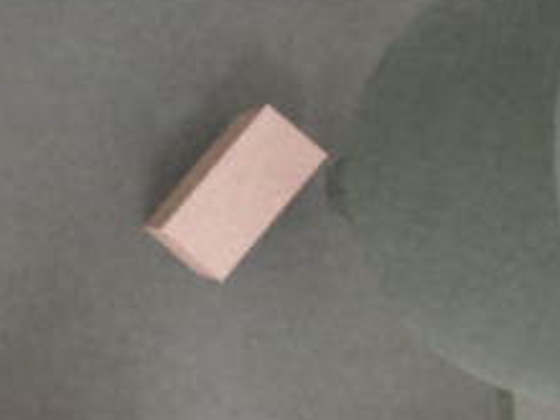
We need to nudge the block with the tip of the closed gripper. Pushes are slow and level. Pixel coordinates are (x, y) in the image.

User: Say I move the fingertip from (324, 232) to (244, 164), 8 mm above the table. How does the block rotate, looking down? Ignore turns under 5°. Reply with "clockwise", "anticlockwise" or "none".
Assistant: anticlockwise
